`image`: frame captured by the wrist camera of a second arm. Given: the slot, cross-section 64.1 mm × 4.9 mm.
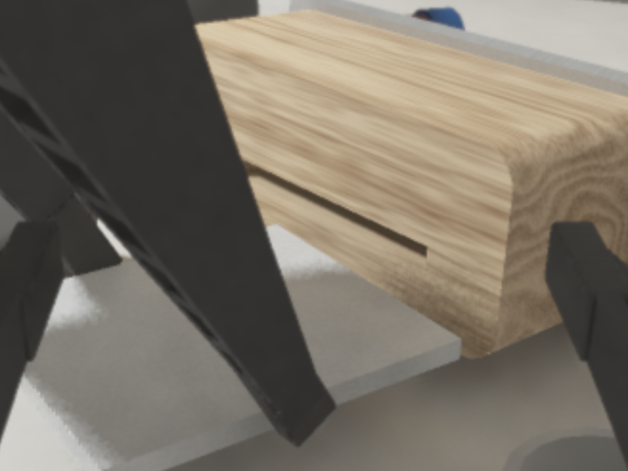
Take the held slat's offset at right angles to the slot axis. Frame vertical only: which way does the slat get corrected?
Toward the top
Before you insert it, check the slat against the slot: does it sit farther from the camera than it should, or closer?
Closer
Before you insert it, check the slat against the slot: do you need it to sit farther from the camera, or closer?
Farther
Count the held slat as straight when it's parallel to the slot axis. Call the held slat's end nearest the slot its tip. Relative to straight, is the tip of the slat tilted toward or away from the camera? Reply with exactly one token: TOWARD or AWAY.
TOWARD
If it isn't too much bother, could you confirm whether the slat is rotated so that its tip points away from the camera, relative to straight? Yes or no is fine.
No
